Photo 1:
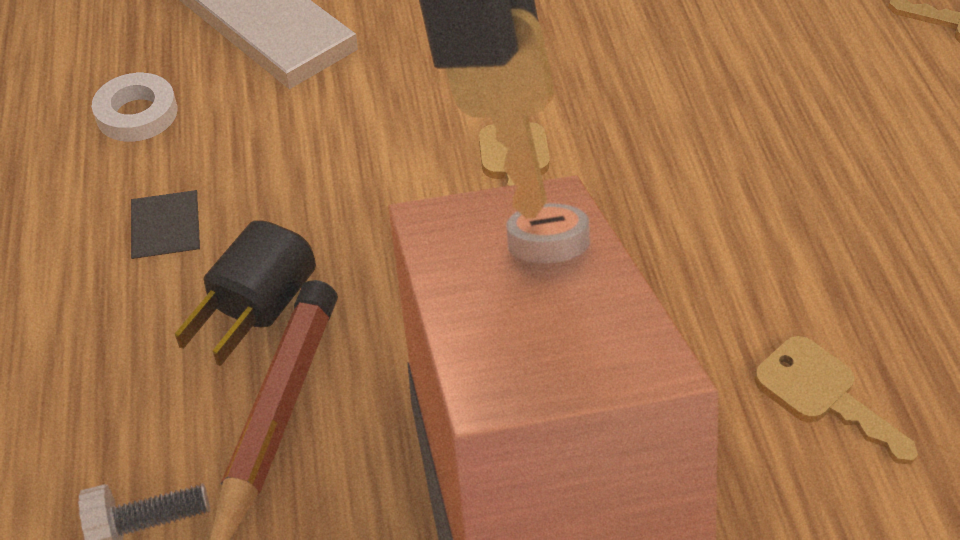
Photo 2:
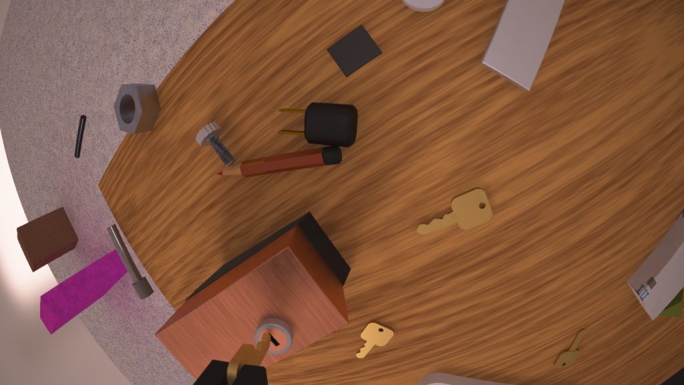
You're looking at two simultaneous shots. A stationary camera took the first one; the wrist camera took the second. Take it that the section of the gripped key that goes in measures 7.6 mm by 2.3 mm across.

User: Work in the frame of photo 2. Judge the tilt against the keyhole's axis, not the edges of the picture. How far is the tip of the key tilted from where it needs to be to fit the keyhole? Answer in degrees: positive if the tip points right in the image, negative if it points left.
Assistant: +6°
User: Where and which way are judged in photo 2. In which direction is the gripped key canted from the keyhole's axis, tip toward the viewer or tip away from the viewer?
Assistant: Away
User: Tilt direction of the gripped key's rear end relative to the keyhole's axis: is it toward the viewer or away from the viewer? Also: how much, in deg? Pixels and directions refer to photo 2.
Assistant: Toward, 6°
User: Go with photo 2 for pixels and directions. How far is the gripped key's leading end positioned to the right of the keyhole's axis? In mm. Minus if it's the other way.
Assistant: -2.5
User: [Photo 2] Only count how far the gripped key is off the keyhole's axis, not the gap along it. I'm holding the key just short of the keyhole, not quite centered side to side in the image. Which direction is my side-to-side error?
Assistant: Leftward.
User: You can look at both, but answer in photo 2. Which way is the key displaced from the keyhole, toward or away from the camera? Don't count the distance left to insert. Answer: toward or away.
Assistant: toward
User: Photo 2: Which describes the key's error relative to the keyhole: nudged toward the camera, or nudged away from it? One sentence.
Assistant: It's nudged toward the camera.
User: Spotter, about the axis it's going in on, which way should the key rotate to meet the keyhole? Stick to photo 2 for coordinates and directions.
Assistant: Counterclockwise
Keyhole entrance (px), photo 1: (547, 220)
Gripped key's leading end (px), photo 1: (532, 215)
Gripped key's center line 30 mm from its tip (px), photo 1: (502, 89)
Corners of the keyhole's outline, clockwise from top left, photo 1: (528, 221), (563, 215), (566, 220), (531, 226)
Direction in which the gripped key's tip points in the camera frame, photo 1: [0.23, 0.84, 0.49]
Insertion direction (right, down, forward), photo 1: [0.09, 0.87, 0.48]
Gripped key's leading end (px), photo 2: (268, 337)
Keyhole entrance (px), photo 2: (272, 339)
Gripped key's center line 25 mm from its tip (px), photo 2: (252, 363)
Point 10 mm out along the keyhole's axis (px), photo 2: (269, 352)
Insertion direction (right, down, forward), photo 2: [-0.06, -0.10, 0.99]
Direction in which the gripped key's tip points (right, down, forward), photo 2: [0.01, 0.03, 1.00]
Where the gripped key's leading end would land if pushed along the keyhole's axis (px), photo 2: (268, 335)
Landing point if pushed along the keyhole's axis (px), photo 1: (532, 222)
